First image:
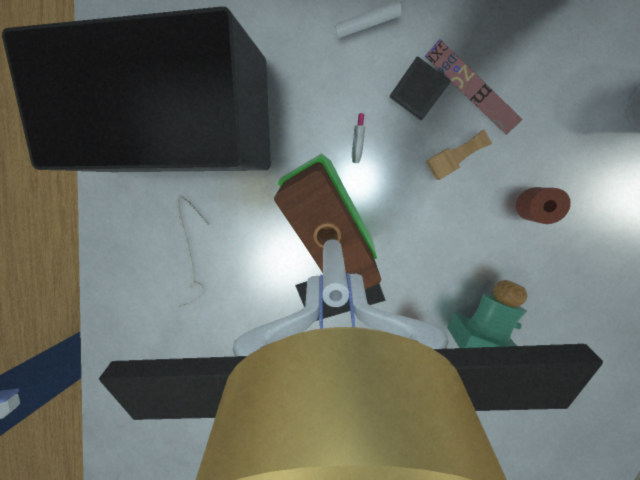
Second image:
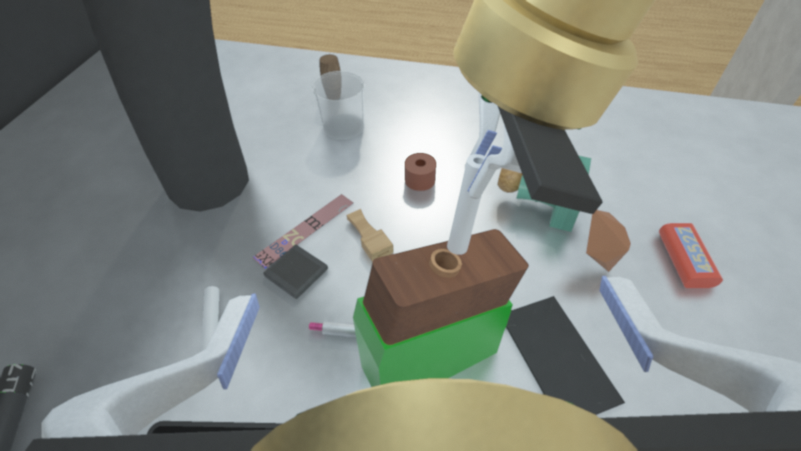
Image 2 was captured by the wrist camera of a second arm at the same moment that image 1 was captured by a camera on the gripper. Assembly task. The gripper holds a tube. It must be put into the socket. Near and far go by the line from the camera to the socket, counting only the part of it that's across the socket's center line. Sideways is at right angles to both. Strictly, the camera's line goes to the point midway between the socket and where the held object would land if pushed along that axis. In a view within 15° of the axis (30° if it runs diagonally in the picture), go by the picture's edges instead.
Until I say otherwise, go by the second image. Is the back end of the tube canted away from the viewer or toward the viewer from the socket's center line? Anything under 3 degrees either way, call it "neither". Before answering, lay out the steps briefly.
If it were straight, the tube would be seen about 48° from end-on
It's seen about 46° from end-on
Its back end leans 48 - 46 = 2° toward the viewer, so its tip points away from the viewer
Answer: neither

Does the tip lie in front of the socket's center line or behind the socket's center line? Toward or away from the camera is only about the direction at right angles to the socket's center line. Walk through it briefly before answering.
The second image: tip at [457, 247], socket at [446, 260]
The first image: tip at [332, 247], socket at [327, 236]
Let g be the gap along the axis, d the offset away from the second image's camera, and s the offset to the right in the second image
s ≈ 2.5 mm
In the second image it looks 8.6 mm out along the axis: 0.72 g + 0.7 d = 8.6
In the first image it looks 2.7 mm across the axis (right is positive): 0.94 d - 0.35 s = 2.7
Solving: g = 8.2 mm, d = 3.8 mm
Answer: behind
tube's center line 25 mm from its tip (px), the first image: [333, 265]
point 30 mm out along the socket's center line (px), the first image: [327, 261]
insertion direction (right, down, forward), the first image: [0.01, -0.42, 0.91]
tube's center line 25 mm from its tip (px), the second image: [466, 210]
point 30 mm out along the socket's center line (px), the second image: [463, 218]
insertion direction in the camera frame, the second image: [-0.21, 0.72, 0.67]
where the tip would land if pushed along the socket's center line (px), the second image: [452, 257]
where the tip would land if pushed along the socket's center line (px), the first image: [331, 241]

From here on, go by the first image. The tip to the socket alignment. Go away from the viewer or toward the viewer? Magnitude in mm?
toward, 3.8 mm

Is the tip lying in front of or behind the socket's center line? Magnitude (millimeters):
behind, 3.8 mm
